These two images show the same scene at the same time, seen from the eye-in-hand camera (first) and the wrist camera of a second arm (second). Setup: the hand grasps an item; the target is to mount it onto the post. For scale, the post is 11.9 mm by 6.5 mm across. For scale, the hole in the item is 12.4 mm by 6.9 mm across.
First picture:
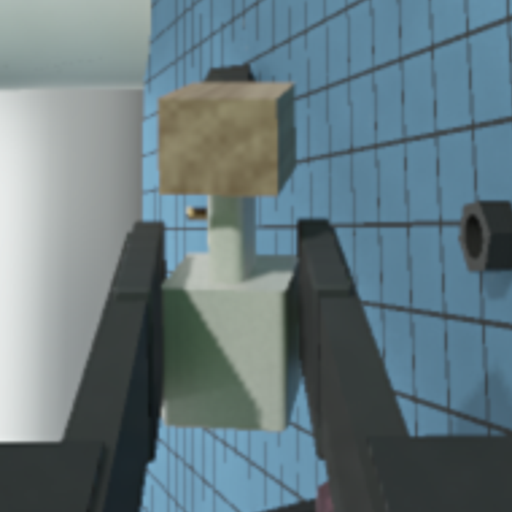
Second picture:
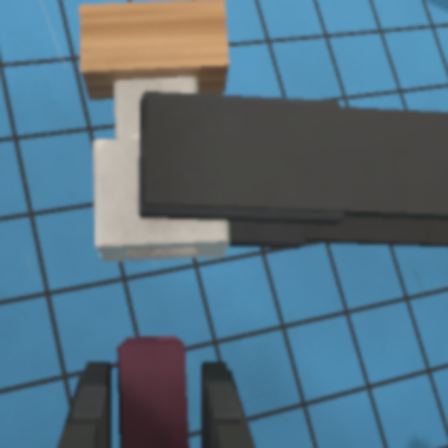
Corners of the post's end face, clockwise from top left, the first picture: [328, 480], [350, 479], [356, 505], [333, 505]
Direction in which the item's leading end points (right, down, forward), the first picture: [0.01, 1.00, -0.03]
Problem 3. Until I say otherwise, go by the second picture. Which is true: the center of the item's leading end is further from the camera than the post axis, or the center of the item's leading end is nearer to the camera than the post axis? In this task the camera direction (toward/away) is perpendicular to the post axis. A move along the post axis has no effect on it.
Nearer
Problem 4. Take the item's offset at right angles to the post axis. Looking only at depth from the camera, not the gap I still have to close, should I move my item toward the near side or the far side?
Toward the far side.
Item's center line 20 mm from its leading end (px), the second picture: [158, 141]
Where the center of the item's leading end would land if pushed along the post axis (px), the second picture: [166, 329]
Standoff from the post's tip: 13 mm
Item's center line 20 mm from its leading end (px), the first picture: [233, 258]
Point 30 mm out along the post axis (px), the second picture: [144, 178]
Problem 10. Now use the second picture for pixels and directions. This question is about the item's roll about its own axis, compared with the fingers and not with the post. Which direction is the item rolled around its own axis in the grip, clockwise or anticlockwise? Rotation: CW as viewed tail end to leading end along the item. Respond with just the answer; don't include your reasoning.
Clockwise
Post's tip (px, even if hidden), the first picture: [342, 492]
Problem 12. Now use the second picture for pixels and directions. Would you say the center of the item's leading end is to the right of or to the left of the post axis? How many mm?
3 mm right
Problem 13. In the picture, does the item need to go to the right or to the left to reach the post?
It needs to go to the left.
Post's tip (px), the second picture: [150, 336]
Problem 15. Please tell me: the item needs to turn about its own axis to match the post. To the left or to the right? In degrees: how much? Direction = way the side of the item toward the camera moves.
9 degrees right
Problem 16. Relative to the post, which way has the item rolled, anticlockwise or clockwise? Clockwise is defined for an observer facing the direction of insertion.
Clockwise
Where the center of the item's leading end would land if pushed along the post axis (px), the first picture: [237, 496]
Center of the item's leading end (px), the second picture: [163, 252]
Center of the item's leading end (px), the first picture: [235, 401]
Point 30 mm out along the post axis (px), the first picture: [337, 278]
